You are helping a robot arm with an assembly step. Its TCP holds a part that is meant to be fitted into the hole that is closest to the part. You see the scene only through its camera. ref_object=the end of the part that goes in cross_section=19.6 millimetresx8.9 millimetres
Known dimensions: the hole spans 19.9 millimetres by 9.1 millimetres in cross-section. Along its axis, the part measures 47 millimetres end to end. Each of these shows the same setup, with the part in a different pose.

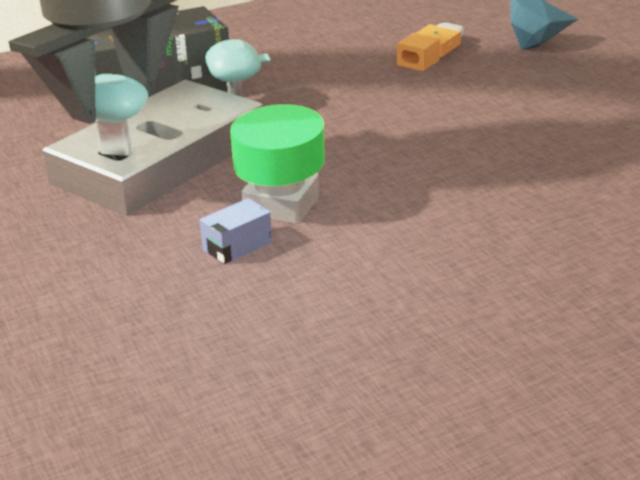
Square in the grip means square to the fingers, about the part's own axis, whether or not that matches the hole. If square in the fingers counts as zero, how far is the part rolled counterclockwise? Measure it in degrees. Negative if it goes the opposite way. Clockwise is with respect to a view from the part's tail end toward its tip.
28
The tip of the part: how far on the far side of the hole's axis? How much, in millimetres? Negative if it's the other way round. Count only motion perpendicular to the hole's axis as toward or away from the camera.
2
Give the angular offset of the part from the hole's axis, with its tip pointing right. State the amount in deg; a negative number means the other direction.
-2
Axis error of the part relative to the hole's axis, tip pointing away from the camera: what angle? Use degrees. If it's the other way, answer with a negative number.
0
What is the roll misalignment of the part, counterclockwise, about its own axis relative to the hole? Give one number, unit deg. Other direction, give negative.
28

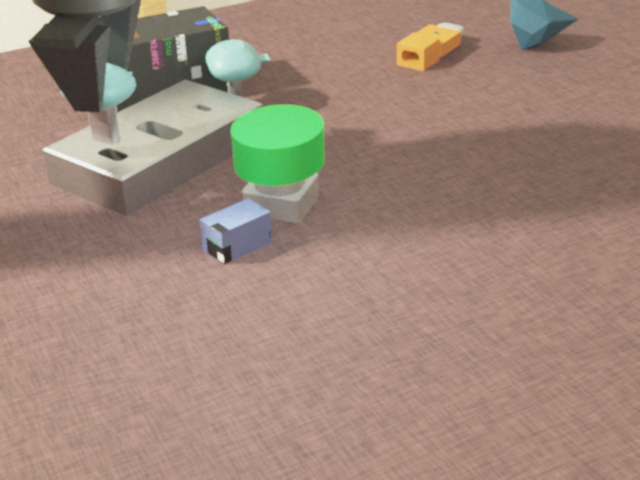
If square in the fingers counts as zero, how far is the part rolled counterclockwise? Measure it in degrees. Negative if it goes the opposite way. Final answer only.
-23
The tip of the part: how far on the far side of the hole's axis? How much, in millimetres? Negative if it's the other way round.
1
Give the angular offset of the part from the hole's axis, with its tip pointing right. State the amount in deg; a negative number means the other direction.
1
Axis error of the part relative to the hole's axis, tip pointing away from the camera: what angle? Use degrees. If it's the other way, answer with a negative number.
-1
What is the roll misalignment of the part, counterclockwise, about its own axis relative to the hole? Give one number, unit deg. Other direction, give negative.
6

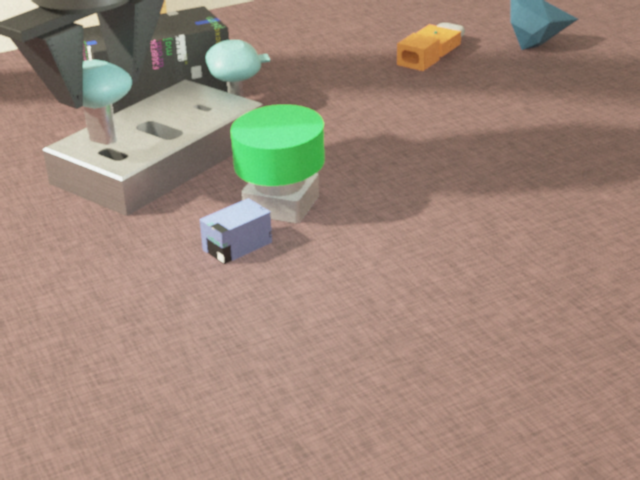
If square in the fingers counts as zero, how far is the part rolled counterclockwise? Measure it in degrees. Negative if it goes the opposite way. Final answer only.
0
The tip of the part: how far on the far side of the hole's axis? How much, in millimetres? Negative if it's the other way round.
-5
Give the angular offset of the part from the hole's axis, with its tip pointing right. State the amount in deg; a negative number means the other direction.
1
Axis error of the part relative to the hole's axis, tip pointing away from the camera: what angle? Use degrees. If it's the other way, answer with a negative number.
-7
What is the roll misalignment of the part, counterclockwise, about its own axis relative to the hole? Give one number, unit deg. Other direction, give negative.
0

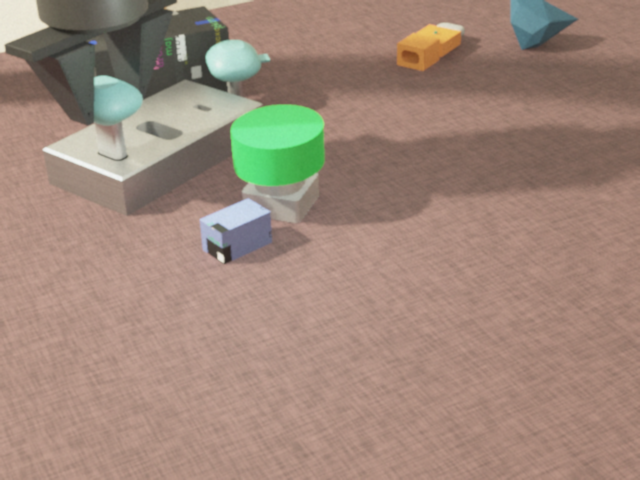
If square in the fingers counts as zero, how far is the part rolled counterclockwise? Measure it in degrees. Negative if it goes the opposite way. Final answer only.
0
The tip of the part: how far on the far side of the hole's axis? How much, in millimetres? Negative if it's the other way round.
0
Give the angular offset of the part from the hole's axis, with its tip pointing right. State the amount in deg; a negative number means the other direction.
0
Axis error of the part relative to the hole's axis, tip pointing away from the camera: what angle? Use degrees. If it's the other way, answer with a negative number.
0
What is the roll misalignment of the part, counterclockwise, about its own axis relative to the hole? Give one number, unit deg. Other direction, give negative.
0

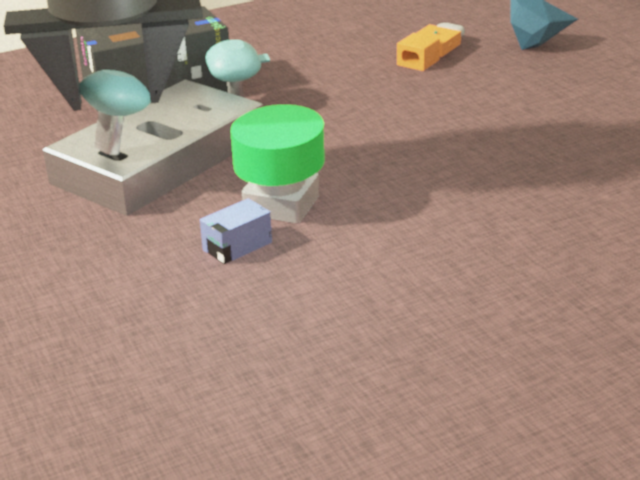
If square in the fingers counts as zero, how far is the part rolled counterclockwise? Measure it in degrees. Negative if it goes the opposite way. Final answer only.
33
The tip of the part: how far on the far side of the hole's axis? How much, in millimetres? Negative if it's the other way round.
-4
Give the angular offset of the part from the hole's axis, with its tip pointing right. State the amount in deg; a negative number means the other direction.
-16
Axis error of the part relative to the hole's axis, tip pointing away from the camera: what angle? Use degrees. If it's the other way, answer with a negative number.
-13
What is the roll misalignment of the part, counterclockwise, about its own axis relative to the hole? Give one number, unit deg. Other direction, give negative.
-11

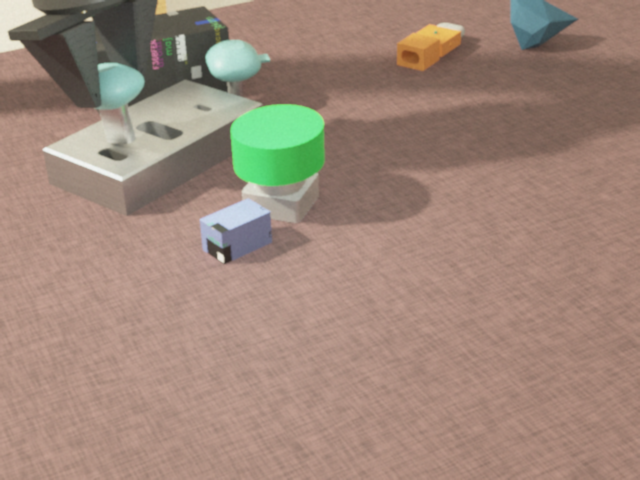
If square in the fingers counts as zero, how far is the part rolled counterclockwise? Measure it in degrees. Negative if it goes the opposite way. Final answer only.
0
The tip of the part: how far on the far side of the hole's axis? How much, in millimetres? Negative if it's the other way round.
11
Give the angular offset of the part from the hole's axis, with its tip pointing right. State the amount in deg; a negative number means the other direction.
6
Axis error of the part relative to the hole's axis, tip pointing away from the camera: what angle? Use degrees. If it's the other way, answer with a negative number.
-8
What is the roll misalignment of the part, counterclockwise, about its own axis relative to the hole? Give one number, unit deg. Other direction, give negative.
8
